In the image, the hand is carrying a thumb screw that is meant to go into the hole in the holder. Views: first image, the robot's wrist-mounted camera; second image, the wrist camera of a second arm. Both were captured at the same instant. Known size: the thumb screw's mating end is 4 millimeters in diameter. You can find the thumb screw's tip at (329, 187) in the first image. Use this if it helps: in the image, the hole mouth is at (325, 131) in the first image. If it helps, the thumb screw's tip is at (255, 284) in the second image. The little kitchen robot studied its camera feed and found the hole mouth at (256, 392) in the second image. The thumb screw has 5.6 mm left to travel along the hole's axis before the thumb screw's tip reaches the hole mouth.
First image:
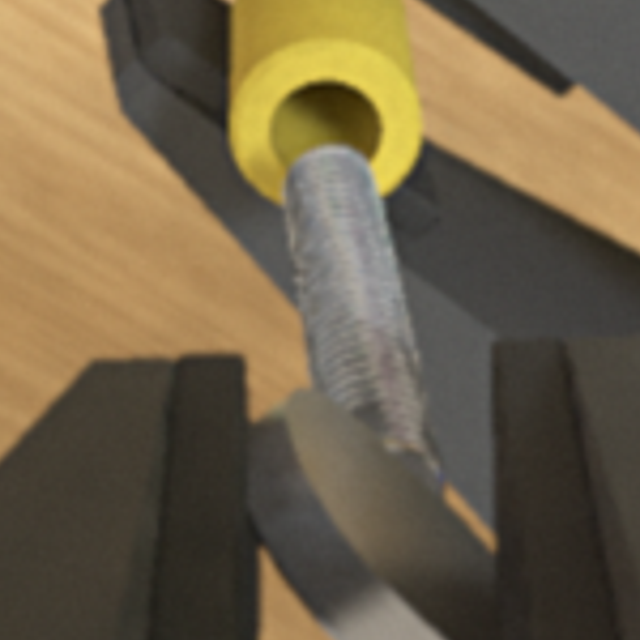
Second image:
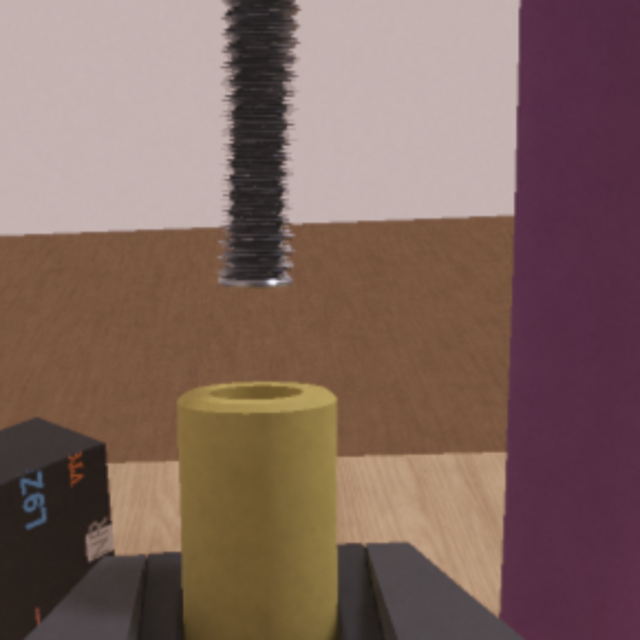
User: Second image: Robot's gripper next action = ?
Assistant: Tilt the thumb screw's tail end 2.3° left and 2.1° farther from the camera, pivoting on its leading end. Then slide it straight in.
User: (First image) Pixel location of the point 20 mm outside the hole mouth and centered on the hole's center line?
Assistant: (339, 363)
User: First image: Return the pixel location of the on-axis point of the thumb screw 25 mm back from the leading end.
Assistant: (392, 525)
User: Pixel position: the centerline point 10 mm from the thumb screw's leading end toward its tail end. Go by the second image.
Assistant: (259, 82)
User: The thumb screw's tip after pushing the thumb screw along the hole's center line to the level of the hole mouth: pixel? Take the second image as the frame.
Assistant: (256, 392)
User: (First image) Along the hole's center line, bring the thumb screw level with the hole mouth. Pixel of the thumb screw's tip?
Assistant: (325, 130)
